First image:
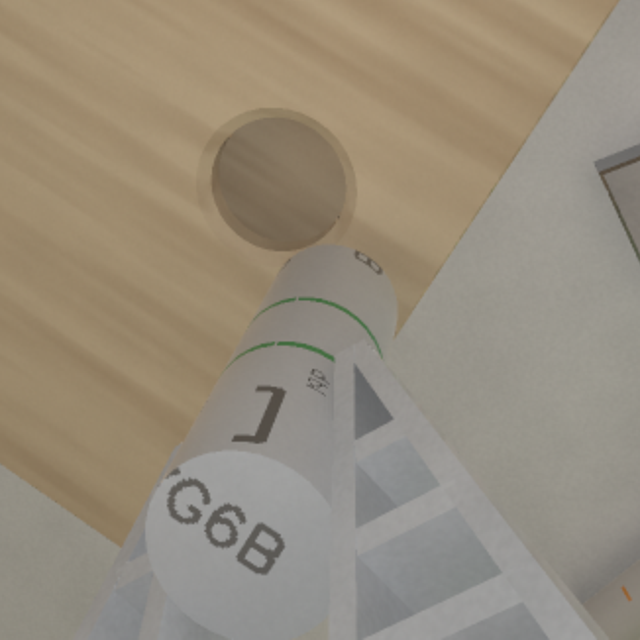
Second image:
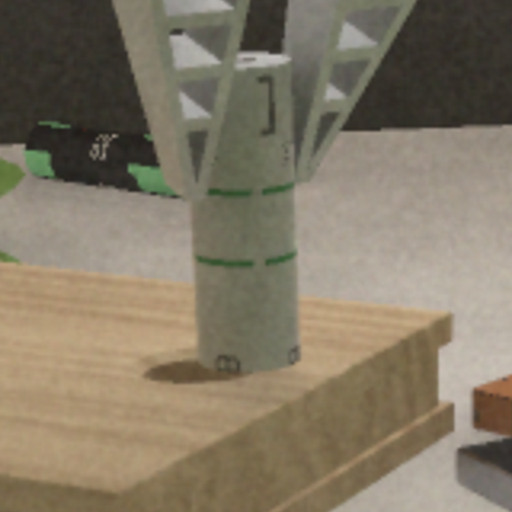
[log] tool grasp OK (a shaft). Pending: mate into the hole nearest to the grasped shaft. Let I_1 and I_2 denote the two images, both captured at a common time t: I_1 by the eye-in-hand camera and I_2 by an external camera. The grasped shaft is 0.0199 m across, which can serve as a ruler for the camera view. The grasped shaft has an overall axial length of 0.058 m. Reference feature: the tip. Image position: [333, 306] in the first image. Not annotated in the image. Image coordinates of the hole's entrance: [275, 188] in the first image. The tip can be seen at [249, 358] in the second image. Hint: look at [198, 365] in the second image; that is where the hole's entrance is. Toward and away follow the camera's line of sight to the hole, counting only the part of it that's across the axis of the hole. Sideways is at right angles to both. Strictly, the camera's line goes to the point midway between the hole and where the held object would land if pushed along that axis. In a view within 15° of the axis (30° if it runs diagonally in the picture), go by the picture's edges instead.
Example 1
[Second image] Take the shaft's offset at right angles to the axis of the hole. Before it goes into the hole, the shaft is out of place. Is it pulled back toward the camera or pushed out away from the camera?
Pulled back
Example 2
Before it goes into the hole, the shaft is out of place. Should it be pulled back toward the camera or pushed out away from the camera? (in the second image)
Pushed out
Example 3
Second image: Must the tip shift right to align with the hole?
No
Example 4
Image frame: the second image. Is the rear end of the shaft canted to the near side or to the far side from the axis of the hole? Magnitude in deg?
0°
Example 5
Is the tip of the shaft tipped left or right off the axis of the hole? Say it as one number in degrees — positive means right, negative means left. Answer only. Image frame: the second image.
0
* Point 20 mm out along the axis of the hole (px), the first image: [245, 228]
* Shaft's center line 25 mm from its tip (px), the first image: [304, 383]
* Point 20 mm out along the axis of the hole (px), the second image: [193, 268]
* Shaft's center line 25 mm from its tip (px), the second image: [244, 232]
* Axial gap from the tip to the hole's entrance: 5.8 mm
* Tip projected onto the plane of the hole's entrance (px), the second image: [250, 386]
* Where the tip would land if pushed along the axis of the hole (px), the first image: [338, 291]
